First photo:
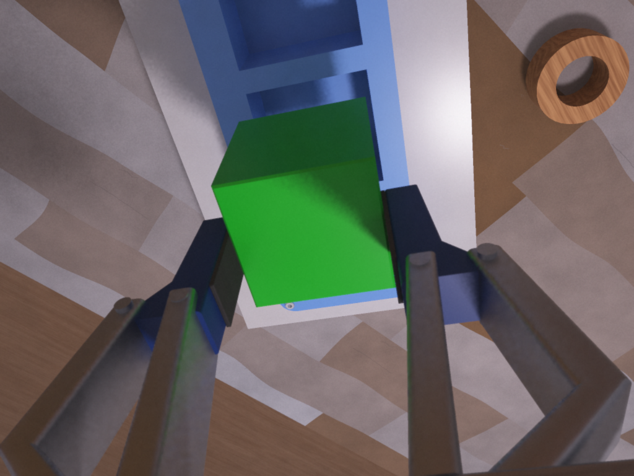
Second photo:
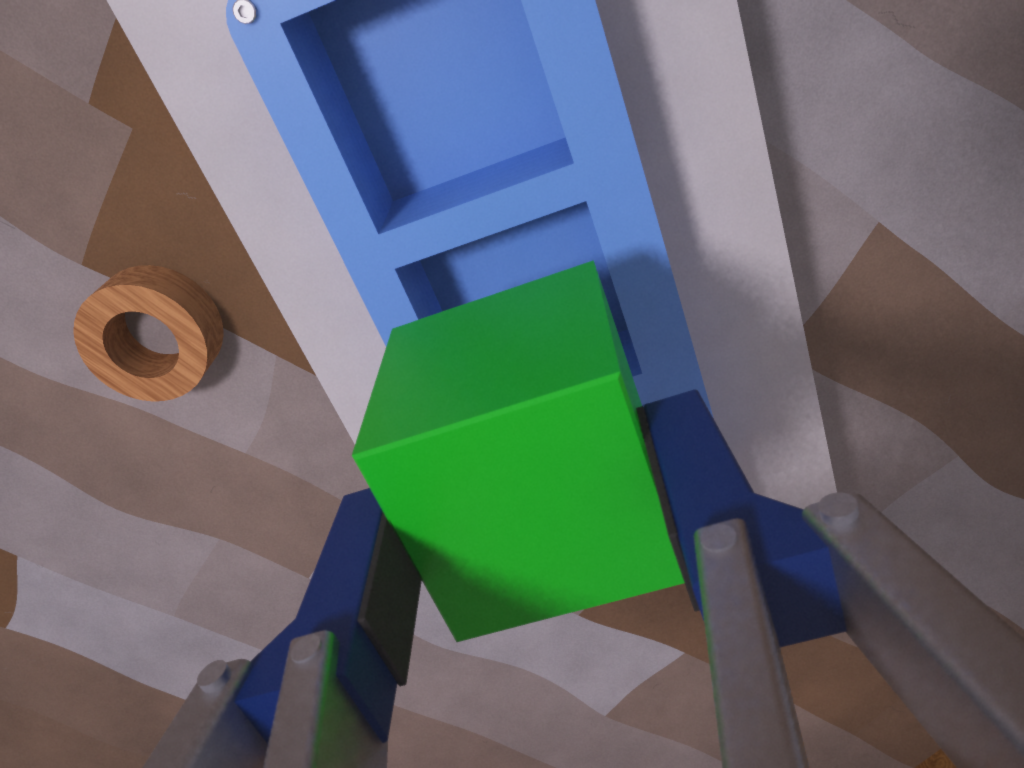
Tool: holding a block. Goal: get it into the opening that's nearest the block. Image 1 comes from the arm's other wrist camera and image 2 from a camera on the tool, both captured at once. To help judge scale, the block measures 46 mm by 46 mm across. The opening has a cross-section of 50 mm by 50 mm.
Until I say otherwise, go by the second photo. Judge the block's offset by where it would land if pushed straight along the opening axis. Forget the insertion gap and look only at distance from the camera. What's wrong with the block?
Too far from the camera.
